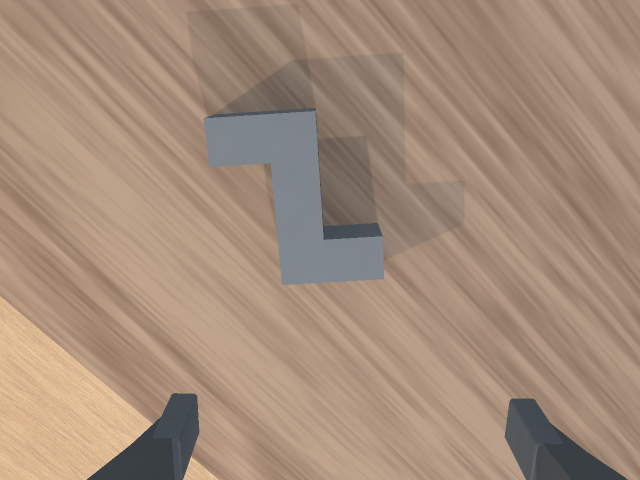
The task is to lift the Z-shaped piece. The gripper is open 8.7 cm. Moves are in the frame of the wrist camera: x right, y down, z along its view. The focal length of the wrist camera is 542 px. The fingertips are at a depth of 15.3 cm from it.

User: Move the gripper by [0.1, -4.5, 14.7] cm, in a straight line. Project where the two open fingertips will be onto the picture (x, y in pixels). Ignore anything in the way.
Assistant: [259, 246] and [416, 249]

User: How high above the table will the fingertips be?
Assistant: 0.9 cm

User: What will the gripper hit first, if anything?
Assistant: Nothing

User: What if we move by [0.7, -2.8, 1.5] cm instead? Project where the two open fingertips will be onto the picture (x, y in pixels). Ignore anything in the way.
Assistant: [232, 307] and [513, 311]

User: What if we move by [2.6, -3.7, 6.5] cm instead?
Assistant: [298, 269] and [514, 272]

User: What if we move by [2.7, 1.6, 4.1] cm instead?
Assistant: [300, 422] and [542, 426]

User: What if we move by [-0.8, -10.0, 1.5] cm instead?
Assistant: [182, 74] and [463, 79]
